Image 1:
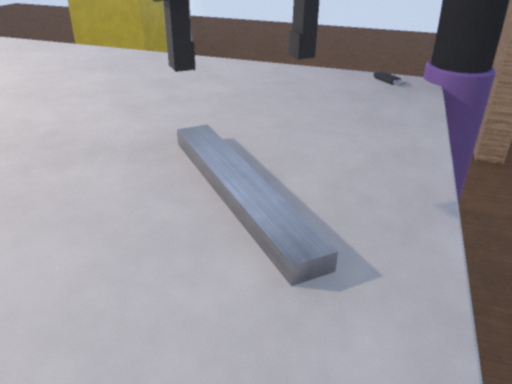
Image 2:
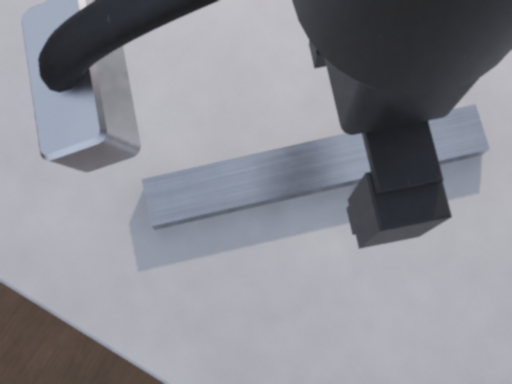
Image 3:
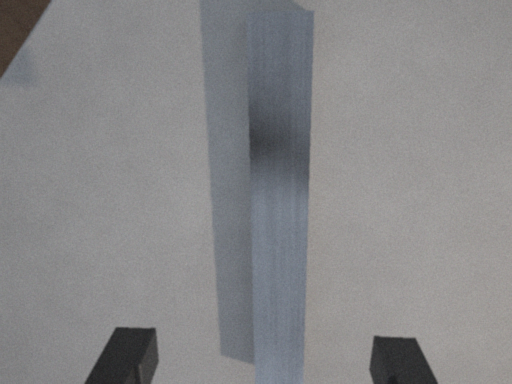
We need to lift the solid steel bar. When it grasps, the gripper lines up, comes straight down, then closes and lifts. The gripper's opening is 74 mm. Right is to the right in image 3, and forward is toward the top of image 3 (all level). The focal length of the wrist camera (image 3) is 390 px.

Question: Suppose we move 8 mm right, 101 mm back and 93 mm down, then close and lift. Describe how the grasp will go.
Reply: It swings in the fingers, since they grip too far from its center of mass.

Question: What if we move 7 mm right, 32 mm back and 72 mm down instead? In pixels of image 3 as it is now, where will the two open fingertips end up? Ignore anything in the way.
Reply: [211, 298] and [346, 303]

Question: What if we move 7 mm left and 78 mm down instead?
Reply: [185, 242] and [323, 246]
